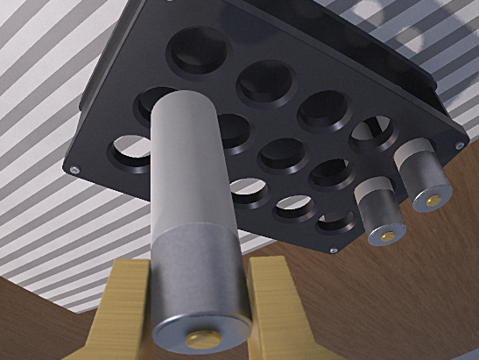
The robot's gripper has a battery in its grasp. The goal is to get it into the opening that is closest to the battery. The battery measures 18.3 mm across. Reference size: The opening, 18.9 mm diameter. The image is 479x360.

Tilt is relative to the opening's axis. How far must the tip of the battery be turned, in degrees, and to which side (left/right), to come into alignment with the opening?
4 degrees, right
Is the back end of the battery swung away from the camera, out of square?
No
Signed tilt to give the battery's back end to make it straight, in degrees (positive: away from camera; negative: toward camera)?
+5°
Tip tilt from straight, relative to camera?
5° away from the camera.
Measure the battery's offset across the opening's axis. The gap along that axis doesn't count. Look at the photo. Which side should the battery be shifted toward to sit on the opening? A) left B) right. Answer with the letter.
B
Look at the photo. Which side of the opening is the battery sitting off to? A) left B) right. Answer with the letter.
A
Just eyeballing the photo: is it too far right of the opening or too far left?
It's too far left.
